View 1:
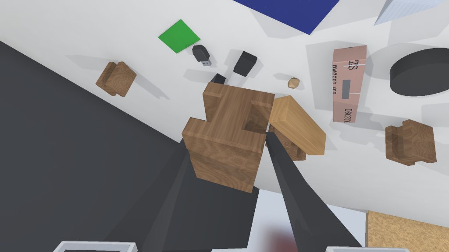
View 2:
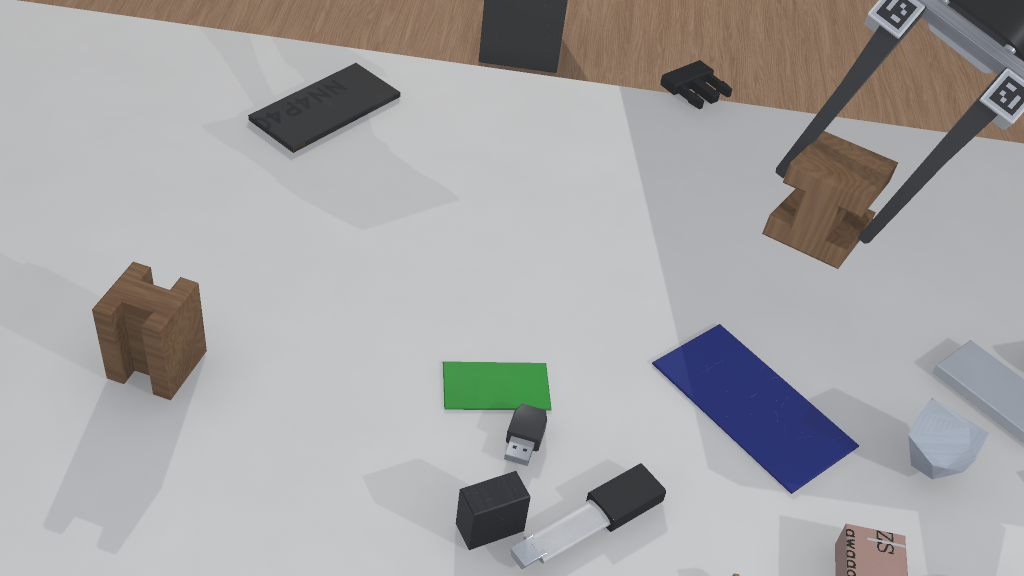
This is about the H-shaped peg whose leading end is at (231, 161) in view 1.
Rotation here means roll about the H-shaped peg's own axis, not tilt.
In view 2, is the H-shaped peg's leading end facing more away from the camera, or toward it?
Toward
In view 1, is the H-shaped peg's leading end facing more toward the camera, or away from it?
Away
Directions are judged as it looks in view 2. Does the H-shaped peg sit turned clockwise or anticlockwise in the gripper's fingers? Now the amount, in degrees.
Anticlockwise, 16°
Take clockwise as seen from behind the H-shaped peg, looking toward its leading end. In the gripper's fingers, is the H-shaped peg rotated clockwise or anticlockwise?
Clockwise
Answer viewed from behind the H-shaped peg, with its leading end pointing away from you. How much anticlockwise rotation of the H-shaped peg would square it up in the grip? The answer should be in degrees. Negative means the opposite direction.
16
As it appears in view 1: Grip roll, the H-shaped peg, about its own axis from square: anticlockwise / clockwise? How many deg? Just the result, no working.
Clockwise, 16°
